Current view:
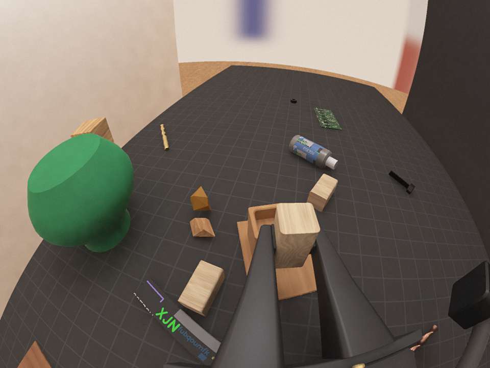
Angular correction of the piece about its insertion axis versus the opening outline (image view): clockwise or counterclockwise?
counterclockwise
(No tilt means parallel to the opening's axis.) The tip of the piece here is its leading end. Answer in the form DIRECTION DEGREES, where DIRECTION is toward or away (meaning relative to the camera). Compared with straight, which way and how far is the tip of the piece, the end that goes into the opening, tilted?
toward 3
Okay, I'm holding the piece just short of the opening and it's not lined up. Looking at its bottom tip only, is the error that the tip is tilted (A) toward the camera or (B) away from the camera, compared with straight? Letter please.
A
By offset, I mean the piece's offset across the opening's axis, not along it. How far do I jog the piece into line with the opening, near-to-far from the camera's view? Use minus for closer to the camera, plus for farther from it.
+28.8 mm
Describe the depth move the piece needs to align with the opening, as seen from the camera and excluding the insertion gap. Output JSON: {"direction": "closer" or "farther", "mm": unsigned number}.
{"direction": "farther", "mm": 28.8}
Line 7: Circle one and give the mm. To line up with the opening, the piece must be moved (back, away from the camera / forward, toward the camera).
Back, away from the camera, 28.8 mm
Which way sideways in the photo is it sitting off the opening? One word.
right
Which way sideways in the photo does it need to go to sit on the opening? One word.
left
